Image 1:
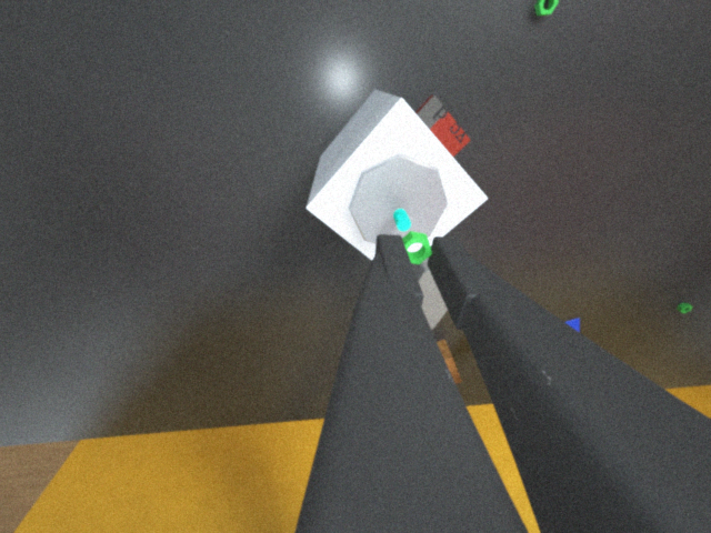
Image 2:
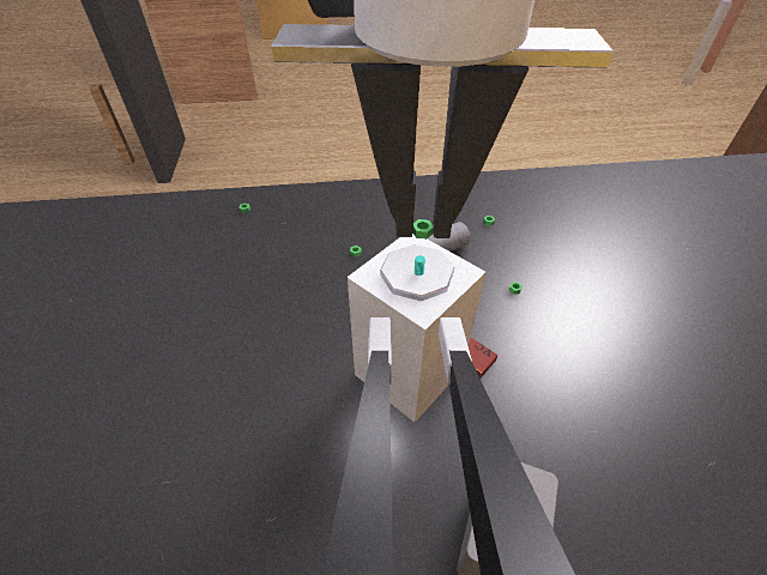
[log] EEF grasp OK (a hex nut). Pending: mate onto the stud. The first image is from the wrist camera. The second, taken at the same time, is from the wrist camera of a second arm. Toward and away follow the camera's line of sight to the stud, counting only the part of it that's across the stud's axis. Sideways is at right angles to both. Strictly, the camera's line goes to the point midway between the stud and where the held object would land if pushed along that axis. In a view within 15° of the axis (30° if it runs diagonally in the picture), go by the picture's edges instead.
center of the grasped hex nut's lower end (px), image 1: (413, 244)
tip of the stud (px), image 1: (404, 225)
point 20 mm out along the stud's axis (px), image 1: (414, 249)
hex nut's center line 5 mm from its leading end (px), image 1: (416, 251)
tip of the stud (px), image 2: (420, 258)
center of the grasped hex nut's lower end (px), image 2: (422, 233)
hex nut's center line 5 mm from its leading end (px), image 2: (422, 225)
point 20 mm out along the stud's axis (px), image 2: (422, 230)
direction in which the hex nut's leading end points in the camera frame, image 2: [0.00, 0.68, 0.73]
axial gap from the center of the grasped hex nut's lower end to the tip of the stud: 17.5 mm
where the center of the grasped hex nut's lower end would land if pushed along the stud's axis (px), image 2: (420, 257)
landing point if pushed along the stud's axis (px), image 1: (404, 223)
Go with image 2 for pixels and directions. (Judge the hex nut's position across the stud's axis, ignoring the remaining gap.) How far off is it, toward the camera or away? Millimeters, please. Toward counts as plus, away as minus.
-0.8 mm
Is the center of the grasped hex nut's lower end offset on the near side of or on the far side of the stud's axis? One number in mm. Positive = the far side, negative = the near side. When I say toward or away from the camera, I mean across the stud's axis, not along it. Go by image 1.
-0.7
